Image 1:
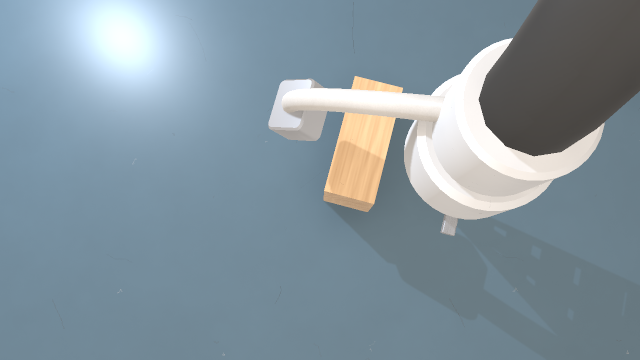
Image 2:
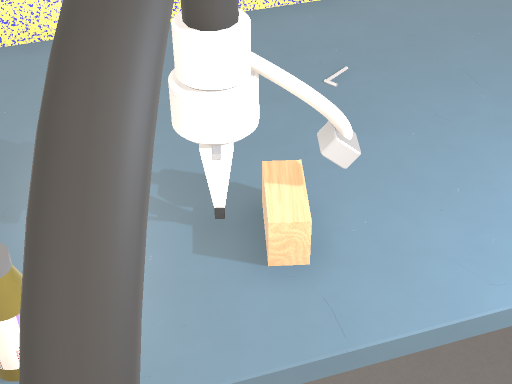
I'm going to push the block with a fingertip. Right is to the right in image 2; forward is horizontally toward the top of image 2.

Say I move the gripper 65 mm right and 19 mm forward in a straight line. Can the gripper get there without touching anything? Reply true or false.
false
